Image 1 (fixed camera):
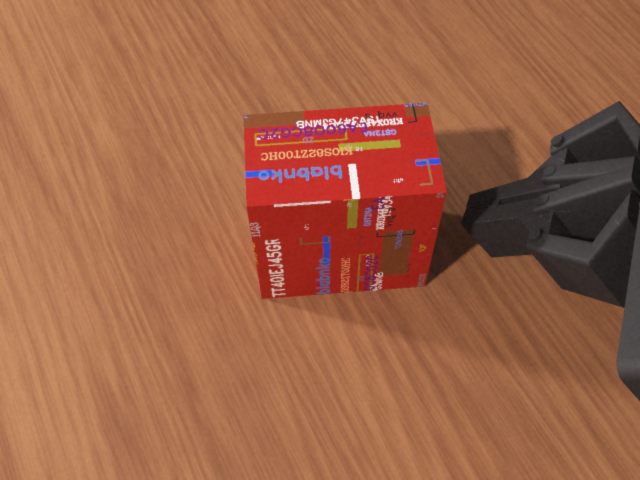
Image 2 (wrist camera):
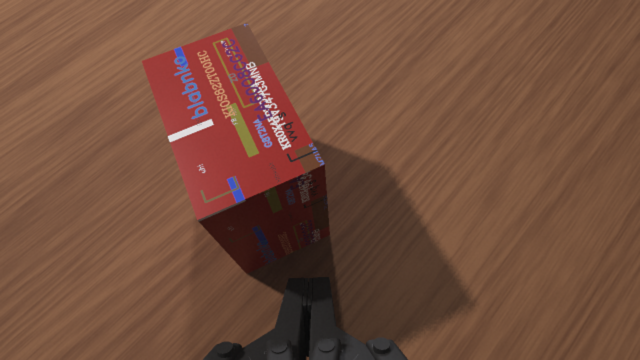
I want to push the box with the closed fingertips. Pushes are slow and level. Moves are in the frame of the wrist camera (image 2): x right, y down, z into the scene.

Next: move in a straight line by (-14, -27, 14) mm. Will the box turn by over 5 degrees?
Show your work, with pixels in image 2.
The push goes from (310, 303) to (276, 226).
In image 2, it goes mostly up.
The center of mass is at (246, 158). Projected to the push's height, it's at (256, 181).
The push's line passes through the center of mass.
Pushing up, through the center of mass, slides it with almost no turn.
Answer: No.
